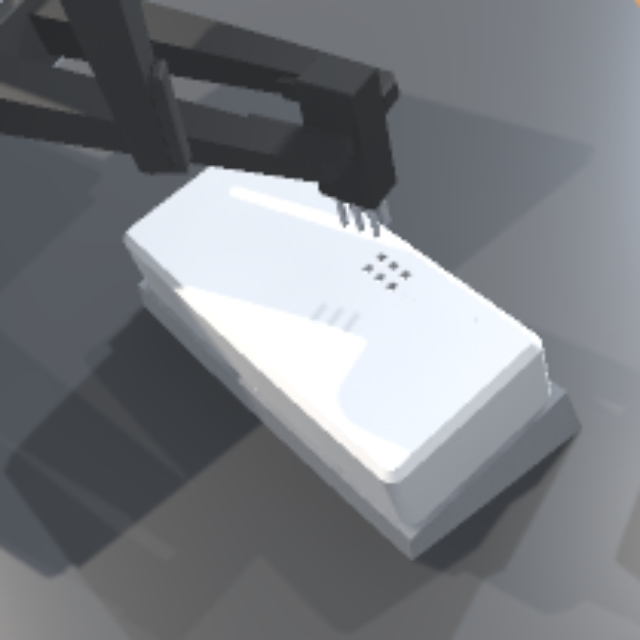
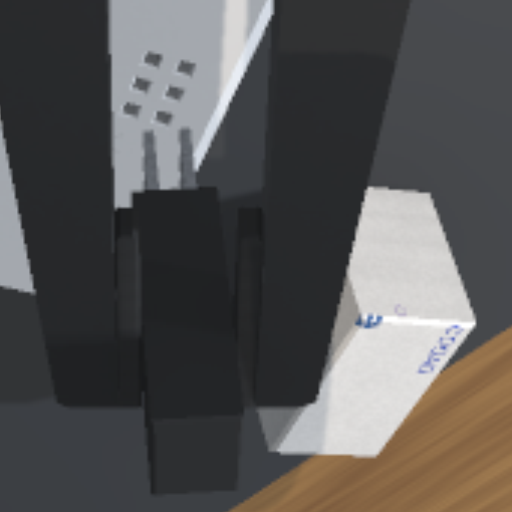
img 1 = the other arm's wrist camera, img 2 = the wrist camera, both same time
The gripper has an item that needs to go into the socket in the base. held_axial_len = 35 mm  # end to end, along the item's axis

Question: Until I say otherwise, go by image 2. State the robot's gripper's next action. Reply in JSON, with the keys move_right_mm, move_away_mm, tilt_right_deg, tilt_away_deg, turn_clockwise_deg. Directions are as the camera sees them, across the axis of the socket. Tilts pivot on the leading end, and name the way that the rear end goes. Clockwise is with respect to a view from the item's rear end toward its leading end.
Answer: {"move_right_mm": -0.9, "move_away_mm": 2.0, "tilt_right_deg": -4, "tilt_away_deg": -3, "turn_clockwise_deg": 19}
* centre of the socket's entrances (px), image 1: (386, 271)
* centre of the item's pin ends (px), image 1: (365, 224)
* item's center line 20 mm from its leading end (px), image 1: (349, 143)
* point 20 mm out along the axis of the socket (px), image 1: (362, 201)
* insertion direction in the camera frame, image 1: [0.17, 0.64, 0.75]
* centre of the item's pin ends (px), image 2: (166, 158)
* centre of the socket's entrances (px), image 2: (157, 90)
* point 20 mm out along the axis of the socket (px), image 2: (156, 233)
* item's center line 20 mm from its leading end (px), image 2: (182, 320)
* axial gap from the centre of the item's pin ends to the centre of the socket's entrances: 0.0120 m
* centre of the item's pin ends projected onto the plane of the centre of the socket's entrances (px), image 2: (166, 74)
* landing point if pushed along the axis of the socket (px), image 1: (379, 265)
